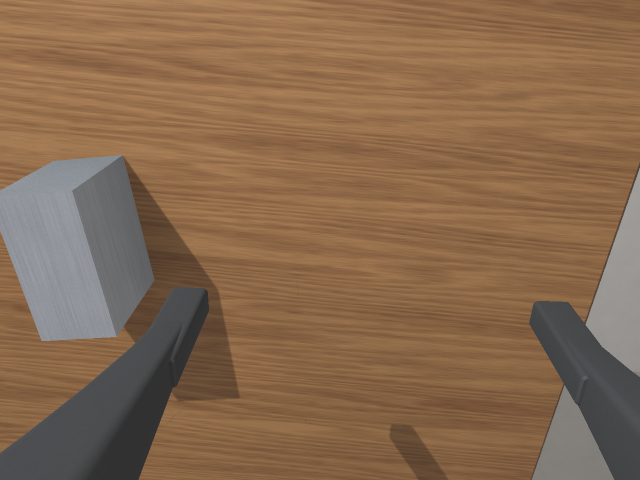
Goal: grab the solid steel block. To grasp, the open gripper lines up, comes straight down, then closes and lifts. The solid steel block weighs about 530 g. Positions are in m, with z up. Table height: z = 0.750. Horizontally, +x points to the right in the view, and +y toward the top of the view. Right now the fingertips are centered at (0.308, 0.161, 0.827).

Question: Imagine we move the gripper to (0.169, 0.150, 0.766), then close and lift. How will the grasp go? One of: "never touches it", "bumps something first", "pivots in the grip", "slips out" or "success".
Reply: bumps something first

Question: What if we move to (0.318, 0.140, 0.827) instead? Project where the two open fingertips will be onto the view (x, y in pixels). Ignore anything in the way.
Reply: (251, 365) and (555, 377)

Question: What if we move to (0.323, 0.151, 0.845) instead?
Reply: (258, 375) and (611, 390)

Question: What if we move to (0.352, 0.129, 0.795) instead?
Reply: (364, 334) and (613, 344)
